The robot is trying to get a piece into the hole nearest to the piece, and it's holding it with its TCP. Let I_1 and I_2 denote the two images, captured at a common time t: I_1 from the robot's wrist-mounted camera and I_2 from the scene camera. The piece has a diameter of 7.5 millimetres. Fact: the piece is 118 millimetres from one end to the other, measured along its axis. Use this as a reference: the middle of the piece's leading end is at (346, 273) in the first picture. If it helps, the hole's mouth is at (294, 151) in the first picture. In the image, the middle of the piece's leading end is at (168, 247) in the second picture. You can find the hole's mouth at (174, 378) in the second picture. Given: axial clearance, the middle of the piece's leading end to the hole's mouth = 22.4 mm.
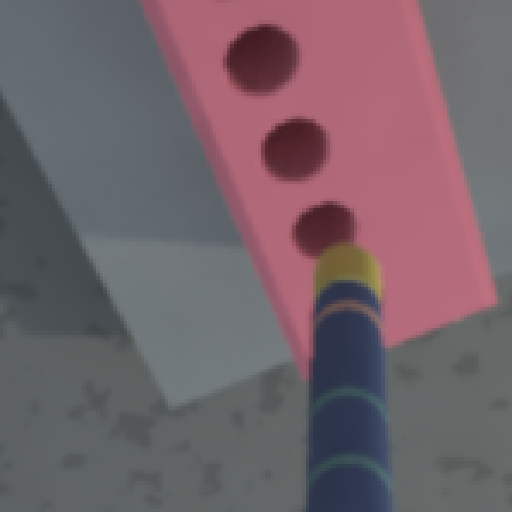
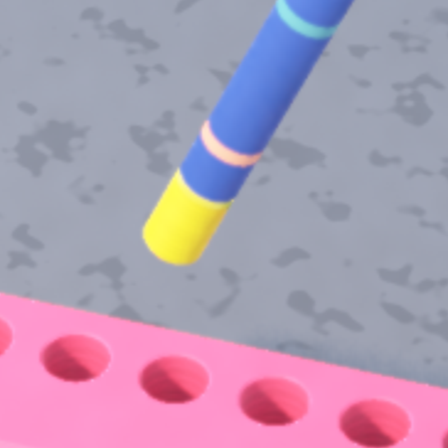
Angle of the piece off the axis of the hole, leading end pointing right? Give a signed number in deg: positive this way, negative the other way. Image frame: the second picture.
-24
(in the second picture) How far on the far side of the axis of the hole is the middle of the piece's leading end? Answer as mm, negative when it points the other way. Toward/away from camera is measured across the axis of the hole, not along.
0
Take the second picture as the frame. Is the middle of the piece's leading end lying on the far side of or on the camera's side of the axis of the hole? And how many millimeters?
0 mm
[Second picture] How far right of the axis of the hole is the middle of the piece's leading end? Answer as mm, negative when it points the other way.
-1
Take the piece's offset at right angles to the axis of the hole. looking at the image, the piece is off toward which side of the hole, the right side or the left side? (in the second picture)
the left side
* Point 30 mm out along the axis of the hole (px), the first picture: (356, 316)
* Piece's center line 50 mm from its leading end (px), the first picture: (348, 476)
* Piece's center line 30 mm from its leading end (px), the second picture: (272, 73)
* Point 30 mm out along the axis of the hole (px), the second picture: (175, 198)
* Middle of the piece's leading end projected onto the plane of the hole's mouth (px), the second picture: (168, 380)
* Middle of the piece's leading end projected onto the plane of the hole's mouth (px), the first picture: (300, 153)
